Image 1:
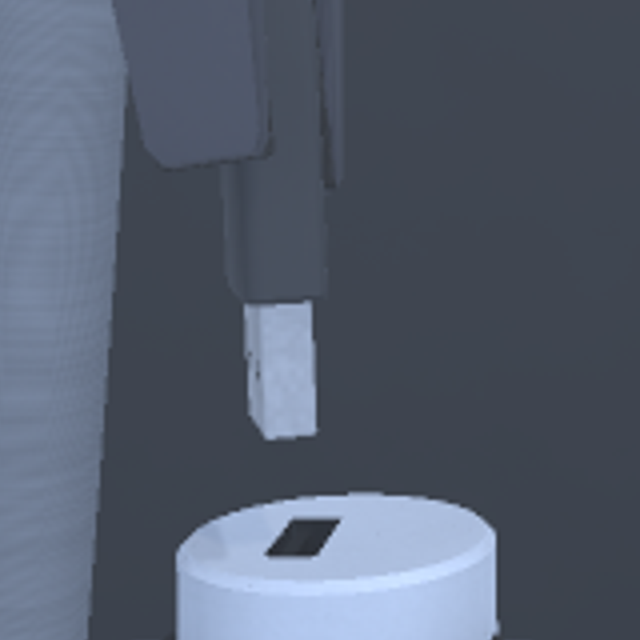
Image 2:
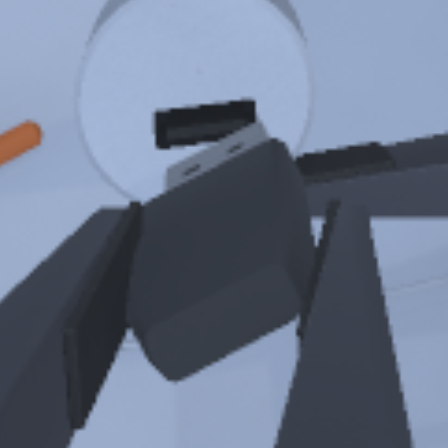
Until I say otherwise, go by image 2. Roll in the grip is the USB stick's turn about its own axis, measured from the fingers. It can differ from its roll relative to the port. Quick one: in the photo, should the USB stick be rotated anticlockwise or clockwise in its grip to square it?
It should be rotated clockwise in its grip.
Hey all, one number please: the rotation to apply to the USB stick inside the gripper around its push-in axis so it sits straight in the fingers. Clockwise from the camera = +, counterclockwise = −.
24°
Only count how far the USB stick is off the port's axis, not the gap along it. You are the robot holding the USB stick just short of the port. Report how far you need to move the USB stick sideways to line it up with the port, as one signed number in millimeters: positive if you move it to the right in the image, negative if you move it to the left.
-1.8 mm
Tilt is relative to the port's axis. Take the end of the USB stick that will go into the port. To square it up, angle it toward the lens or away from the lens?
Away from the lens
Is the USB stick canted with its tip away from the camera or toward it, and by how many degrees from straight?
Tip toward the camera, 2°
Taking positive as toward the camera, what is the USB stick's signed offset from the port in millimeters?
-1.3 mm
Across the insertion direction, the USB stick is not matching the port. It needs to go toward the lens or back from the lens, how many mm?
Toward the lens, 1.3 mm.
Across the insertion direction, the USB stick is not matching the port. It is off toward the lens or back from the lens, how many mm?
Back from the lens, 1.3 mm.
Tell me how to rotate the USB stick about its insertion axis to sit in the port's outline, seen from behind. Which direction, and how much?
Clockwise, 21 degrees
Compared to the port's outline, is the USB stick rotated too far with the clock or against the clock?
against
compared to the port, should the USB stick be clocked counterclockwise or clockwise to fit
clockwise
